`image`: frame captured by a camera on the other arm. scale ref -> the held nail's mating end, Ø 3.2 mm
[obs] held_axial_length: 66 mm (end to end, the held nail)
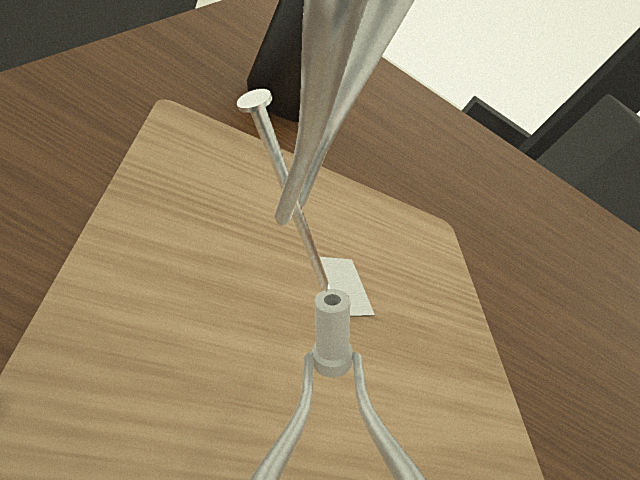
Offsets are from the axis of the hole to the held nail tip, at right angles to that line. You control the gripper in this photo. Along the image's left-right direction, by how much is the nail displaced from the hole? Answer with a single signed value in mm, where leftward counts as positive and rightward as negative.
+1.8 mm

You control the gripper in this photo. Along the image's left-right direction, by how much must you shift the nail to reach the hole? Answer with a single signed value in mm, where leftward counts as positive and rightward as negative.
-1.8 mm

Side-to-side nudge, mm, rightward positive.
1.8 mm

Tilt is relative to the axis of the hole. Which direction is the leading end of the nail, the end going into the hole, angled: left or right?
right

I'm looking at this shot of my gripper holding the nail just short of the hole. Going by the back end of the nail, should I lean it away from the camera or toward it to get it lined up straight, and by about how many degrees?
Away from the camera, 14°

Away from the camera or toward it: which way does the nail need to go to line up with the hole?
away

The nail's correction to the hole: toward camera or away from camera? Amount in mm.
Away from camera, 9.7 mm.

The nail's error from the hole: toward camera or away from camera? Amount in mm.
Toward camera, 9.7 mm.
